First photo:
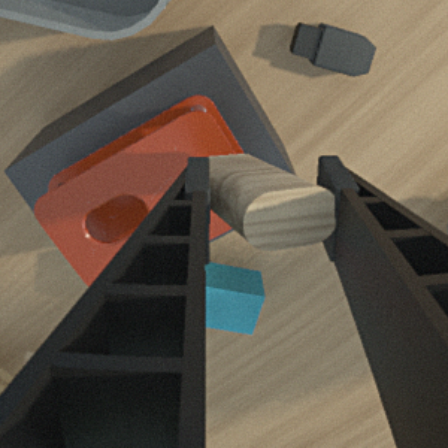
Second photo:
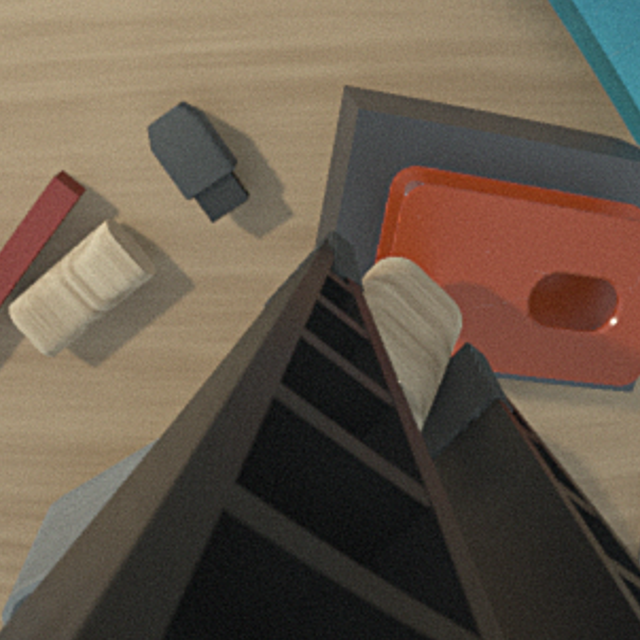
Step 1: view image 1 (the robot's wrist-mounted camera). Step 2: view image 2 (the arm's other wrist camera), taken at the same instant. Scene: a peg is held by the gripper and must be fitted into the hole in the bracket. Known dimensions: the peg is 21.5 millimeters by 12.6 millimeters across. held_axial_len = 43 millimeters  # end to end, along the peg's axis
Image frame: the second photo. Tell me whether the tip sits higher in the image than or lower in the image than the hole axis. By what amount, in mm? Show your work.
Tip at (413, 304), hole at (575, 304)
Gap along the axis ≈ 13.7 mm
Pushed straight in, it lands at (404, 280)
Its miss has a component of 27.6 px up in the image
Scale that way ≈ 4.4 px/mm
Offset = 27.6 / 4.4 = 6.3 mm
So: higher, 6.3 mm
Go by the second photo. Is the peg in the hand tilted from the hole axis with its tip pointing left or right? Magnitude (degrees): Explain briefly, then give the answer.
Tip at (413, 304)
20 mm back along its center line: (392, 340)
If it were straight, that would be at (429, 347)
The difference has a component of 37.2 px left
At about 5.79 px/mm, that's 37.2 / 5.79 = 6.4 mm
Its tail end leans asin(6.4 / 20) = 19° that way, so its tip points right
So: right, 19 degrees
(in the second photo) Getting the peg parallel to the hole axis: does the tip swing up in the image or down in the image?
up
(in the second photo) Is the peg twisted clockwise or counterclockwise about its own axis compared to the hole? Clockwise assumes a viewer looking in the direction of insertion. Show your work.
Across its tip, its midline runs from (374, 266) to (452, 342)
Matched to the hole, that would run from (361, 290) to (466, 318)
So it's rolled about 31° clockwise
So: clockwise
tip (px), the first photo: (226, 177)
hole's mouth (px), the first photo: (115, 220)
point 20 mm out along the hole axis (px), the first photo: (105, 252)
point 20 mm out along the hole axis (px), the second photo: (607, 340)
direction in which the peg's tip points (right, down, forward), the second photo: [0.32, -0.17, 0.93]
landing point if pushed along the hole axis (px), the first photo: (224, 160)
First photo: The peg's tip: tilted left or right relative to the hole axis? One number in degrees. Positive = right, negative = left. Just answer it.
-14
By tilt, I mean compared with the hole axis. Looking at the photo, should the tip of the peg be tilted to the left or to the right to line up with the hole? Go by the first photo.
To the right.
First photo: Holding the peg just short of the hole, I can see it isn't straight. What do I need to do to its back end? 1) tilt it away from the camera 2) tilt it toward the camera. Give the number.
1
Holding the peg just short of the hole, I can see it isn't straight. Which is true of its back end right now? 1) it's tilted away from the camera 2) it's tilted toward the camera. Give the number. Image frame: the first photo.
2
